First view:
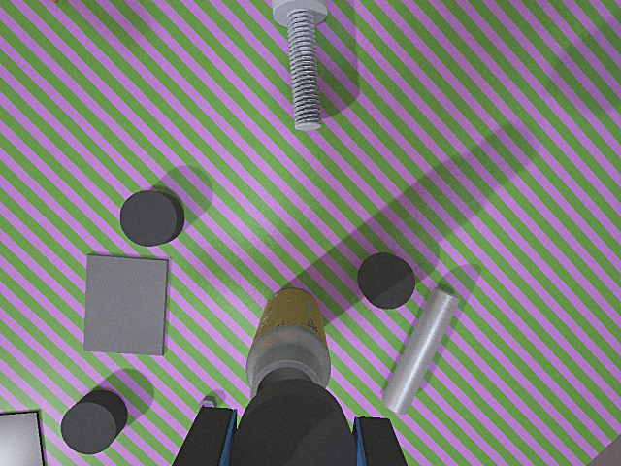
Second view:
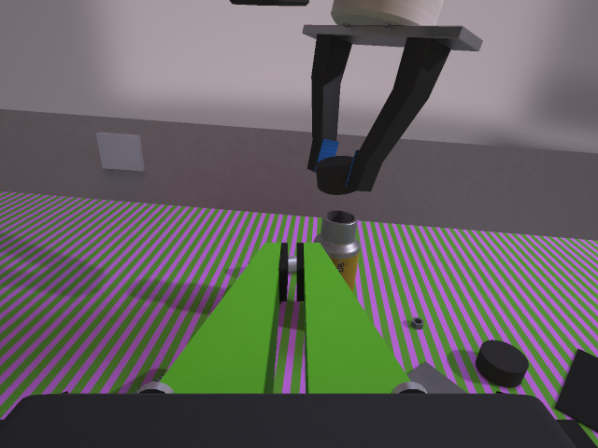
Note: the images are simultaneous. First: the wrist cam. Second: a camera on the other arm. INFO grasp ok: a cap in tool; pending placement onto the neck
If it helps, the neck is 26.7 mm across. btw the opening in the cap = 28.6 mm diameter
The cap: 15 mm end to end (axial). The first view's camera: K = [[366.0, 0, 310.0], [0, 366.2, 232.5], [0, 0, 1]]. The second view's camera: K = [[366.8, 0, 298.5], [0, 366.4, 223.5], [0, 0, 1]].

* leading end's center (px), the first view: (293, 435)
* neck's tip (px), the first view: (286, 396)
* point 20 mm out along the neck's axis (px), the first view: (284, 430)
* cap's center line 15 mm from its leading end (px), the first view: (293, 460)
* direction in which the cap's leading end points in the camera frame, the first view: [-0.05, 0.14, 0.99]
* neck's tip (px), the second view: (340, 216)
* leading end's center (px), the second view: (339, 184)
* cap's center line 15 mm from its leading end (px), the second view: (338, 165)
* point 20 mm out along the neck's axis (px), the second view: (343, 191)
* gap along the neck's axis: 25 mm
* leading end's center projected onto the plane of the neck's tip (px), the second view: (335, 215)
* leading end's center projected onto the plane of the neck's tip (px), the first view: (294, 392)
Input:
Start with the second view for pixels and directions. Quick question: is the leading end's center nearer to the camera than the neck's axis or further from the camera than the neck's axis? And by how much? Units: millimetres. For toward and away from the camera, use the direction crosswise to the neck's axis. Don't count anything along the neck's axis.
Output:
further, 1 mm
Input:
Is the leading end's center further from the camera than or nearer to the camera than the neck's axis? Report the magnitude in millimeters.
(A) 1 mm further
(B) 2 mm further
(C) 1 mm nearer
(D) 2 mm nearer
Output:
A
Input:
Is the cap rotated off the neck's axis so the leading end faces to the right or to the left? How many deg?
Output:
right, 8.3 degrees
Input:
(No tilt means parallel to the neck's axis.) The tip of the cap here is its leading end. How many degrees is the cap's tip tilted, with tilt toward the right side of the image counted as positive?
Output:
8.3°
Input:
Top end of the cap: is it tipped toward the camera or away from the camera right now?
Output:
toward
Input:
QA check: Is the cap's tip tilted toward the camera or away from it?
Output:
The tip is tilted 8.3° away from the camera.
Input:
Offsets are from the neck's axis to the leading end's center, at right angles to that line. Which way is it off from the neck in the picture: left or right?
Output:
Left
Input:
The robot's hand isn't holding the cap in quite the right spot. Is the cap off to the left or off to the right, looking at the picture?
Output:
It's off to the left.
